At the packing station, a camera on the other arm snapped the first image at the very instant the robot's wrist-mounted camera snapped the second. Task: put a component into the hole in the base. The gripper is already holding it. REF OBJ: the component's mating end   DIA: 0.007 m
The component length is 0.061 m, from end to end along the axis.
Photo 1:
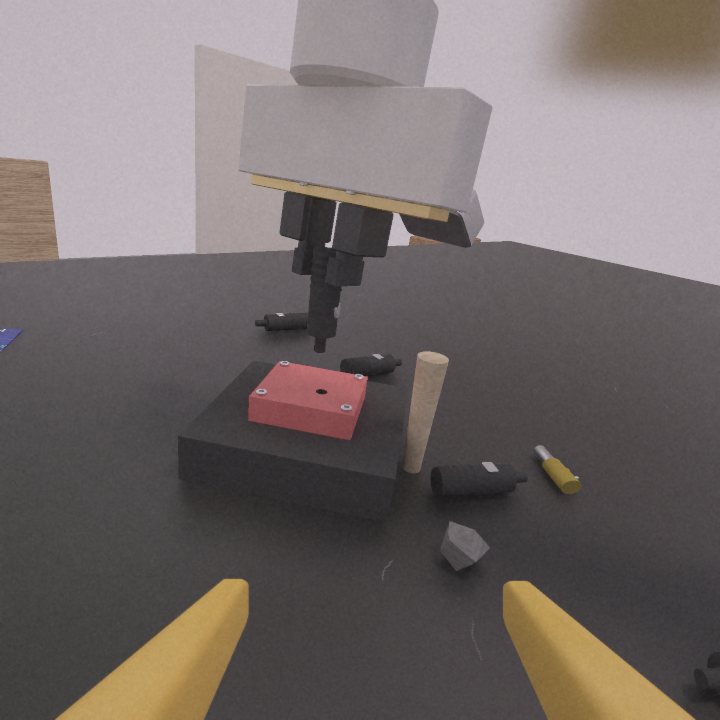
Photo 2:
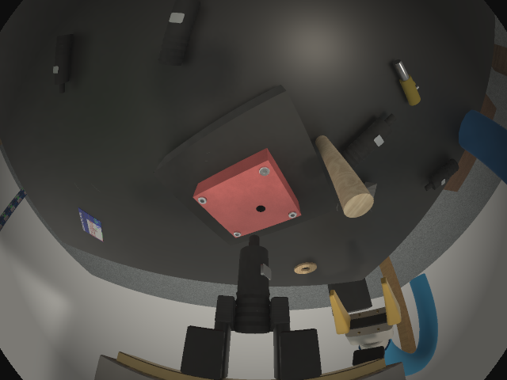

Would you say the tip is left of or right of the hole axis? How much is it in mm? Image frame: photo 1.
Left, 4 mm

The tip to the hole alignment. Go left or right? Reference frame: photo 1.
Right

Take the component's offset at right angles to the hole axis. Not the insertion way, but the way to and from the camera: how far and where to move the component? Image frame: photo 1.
2 mm closer to the camera

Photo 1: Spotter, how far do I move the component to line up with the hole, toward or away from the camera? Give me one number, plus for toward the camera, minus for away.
+2 mm

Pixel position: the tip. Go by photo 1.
(319, 351)

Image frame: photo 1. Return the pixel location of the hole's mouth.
(321, 391)

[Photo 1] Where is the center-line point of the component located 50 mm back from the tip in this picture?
(327, 269)

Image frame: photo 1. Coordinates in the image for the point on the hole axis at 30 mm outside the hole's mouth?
(326, 347)

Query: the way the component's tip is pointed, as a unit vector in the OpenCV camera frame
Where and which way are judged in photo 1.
[-0.12, 0.92, 0.38]

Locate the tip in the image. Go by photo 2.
(254, 237)

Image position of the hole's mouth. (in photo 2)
(260, 208)

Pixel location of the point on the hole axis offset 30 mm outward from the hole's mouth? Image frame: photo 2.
(261, 241)

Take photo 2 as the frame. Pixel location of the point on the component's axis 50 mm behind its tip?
(252, 312)

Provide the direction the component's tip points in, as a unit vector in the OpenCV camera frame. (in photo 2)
[0.02, -0.64, 0.76]

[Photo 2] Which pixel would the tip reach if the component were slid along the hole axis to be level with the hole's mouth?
(255, 209)

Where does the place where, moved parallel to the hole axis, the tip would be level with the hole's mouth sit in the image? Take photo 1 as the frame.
(315, 389)

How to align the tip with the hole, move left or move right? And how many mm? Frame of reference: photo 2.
Right, 4 mm

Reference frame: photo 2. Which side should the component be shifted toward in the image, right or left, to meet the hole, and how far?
Right, 4 mm
